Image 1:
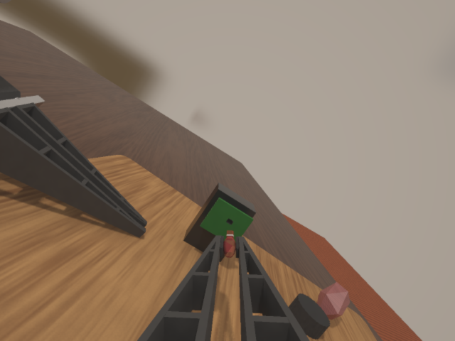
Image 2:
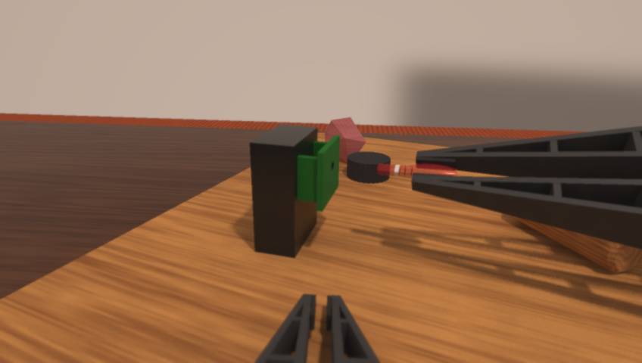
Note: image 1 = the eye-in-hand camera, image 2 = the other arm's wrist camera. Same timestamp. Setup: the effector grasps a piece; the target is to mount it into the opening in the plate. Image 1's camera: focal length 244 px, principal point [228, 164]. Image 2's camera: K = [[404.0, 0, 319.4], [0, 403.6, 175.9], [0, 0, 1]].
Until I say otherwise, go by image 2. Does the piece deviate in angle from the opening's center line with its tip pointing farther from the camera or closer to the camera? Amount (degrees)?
Farther, 6°

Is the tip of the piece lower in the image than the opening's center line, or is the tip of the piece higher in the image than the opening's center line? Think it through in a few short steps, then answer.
Tip at [377, 169], opening at [332, 166]
Gap along the axis ≈ 22.2 mm
Pushed straight in, it lands at [331, 164]
Its miss has a component of 1.6 px up in the image
Scale that way ≈ 2.06 px/mm
Offset = 1.6 / 2.06 = 0.8 mm
Answer: Higher
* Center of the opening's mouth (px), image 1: [229, 221]
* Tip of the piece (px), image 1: [230, 232]
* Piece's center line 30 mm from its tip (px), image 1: [229, 250]
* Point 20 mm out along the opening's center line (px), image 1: [230, 233]
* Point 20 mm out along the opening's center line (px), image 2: [373, 170]
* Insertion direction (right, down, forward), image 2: [-0.96, -0.10, 0.24]
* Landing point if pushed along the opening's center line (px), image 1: [229, 219]

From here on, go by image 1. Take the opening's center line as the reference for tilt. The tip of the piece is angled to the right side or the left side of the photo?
It is angled to the right side.
